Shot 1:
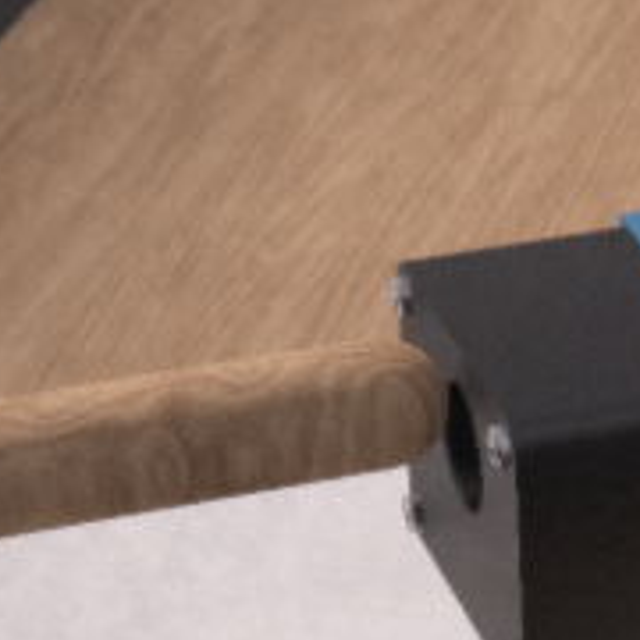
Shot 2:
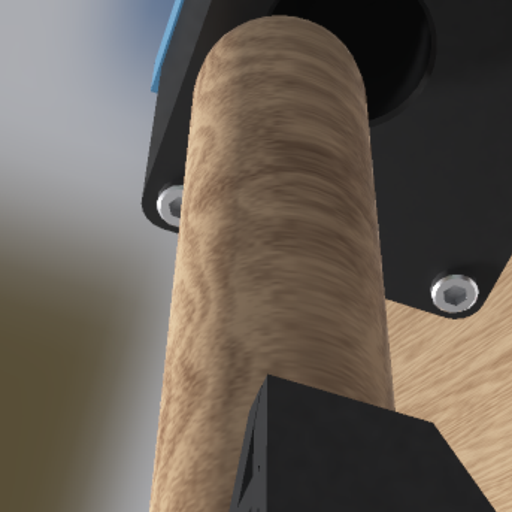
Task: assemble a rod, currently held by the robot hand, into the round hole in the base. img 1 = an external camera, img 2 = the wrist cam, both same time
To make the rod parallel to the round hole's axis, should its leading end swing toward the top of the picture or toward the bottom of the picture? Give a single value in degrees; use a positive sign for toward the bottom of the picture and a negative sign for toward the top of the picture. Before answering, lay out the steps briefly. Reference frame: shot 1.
Leading end at (444, 393)
50 mm back along its center line: (143, 444)
If it were straight, that would be at (143, 444)
The difference has a component of 0.0 px toward the bottom of the picture
At about 6.27 px/mm, that's 0.0 / 6.27 = 0.0 mm
Its rear end leans asin(0.0 / 50) = 0° that way
So: 0

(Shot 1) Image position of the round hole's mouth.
(461, 446)

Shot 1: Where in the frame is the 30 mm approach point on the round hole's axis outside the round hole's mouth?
(283, 477)

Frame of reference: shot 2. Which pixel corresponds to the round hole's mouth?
(347, 50)

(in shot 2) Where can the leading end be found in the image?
(279, 66)

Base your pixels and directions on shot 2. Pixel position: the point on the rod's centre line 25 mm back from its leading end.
(279, 163)

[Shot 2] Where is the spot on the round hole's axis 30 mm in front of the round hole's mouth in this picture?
(356, 166)

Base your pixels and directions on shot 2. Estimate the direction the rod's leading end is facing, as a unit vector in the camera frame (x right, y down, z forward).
[0.00, -0.66, 0.75]

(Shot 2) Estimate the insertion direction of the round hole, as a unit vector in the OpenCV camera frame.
[0.00, -0.66, 0.75]

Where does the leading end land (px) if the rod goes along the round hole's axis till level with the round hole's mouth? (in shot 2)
(279, 63)

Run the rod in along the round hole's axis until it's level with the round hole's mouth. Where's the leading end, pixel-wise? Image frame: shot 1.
(450, 392)
